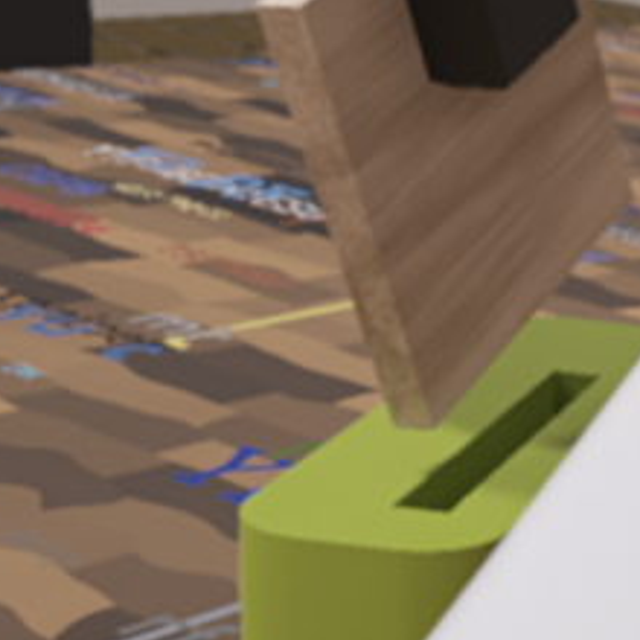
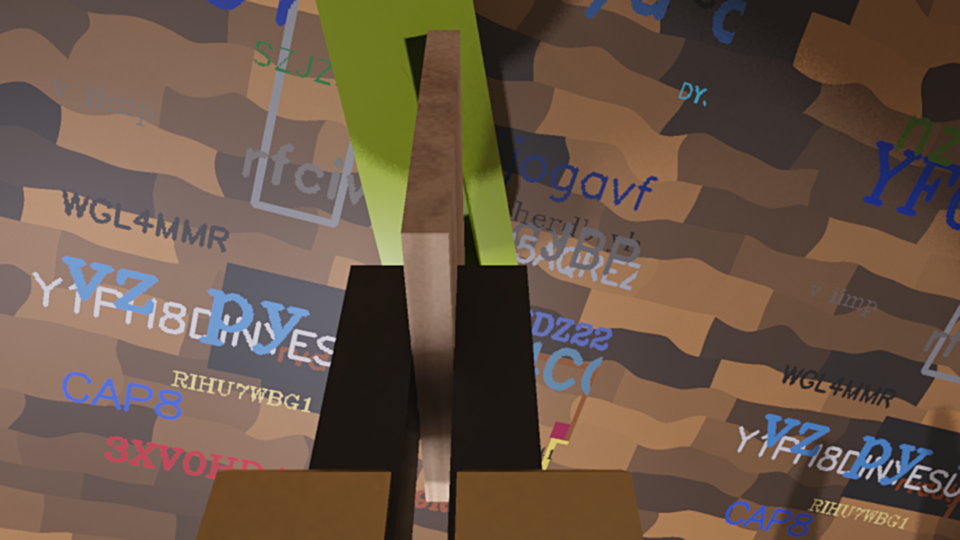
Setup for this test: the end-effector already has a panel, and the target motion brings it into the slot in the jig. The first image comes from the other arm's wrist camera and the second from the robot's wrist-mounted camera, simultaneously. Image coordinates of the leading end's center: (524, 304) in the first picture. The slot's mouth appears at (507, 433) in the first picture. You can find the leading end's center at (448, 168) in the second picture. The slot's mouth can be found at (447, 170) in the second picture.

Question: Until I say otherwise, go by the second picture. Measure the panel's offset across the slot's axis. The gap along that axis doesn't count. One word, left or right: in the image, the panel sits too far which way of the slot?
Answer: left
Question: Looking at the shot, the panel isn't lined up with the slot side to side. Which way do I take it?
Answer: Right
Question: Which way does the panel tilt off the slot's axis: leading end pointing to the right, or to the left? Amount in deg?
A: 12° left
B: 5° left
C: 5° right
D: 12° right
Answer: C
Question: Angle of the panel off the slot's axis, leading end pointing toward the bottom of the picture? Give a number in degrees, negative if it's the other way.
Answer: -20
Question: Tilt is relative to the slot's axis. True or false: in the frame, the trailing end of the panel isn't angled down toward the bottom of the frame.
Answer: False
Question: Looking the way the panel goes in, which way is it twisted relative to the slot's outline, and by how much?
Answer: Clockwise, 9°
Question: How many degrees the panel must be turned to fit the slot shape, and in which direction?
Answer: 9° counterclockwise
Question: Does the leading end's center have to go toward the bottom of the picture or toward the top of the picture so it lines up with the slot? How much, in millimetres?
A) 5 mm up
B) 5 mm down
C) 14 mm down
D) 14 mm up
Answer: B
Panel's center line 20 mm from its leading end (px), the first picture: (492, 189)
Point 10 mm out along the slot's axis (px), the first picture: (509, 370)
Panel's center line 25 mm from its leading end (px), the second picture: (444, 238)
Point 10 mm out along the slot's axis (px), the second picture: (450, 180)
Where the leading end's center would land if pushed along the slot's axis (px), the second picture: (444, 150)
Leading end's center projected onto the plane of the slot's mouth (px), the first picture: (520, 423)
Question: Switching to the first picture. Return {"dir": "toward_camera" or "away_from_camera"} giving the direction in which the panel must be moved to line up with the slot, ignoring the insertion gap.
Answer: {"dir": "toward_camera"}
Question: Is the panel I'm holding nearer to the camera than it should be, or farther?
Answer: It's farther than it should be.
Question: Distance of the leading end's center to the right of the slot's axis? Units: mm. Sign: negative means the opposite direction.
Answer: 2
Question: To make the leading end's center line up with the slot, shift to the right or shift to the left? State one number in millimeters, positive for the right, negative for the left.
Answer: -2
